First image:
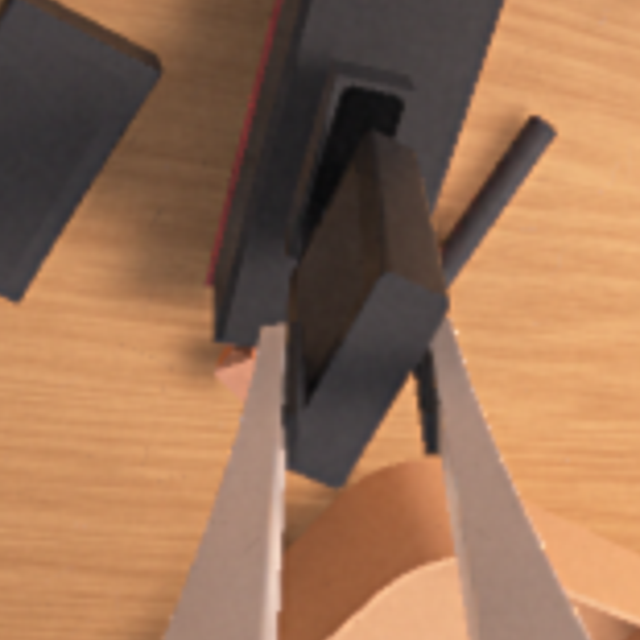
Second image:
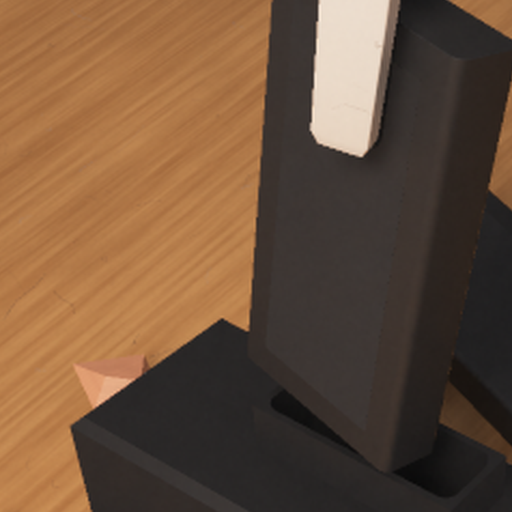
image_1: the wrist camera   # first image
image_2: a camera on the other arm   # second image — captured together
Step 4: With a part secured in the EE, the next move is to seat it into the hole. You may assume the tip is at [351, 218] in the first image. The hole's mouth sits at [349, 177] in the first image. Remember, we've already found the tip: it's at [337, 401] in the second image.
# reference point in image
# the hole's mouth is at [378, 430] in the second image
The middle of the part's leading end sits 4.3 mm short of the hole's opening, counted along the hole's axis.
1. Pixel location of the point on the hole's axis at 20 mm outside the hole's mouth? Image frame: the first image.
[361, 222]
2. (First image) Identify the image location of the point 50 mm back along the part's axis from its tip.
[357, 330]
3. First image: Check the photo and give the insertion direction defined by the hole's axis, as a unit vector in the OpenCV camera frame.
[-0.12, -0.49, 0.86]
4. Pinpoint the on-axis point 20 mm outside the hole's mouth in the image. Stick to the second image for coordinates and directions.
[377, 337]
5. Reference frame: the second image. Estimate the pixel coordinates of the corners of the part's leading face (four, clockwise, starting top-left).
[242, 352], [295, 333], [437, 451], [384, 475]
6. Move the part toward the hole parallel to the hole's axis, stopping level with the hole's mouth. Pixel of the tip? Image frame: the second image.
[338, 420]
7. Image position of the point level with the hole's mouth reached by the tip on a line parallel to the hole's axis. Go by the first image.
[349, 208]
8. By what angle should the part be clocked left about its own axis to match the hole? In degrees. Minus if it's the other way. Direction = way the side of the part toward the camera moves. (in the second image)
-12
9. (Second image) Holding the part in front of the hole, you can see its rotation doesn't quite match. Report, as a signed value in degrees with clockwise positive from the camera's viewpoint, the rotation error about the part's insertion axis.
+12 degrees
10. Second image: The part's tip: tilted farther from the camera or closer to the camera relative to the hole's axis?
closer
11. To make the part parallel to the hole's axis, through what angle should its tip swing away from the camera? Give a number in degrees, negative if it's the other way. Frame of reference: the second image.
3
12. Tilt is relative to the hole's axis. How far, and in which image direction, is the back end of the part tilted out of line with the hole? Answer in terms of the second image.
8° to the right
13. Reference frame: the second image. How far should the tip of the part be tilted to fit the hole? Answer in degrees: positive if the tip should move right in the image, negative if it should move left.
+8°
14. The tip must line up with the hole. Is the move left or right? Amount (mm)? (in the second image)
right, 7 mm
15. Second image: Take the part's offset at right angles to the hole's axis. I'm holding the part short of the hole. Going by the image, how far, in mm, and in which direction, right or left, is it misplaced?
7 mm, left
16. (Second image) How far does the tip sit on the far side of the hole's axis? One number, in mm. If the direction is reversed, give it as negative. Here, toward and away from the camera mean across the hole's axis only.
3
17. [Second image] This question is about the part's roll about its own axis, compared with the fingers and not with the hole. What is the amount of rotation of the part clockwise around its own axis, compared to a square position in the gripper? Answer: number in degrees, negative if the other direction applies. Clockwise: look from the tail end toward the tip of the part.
29
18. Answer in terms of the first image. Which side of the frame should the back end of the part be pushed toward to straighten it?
Right
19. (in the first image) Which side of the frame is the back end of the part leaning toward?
Left
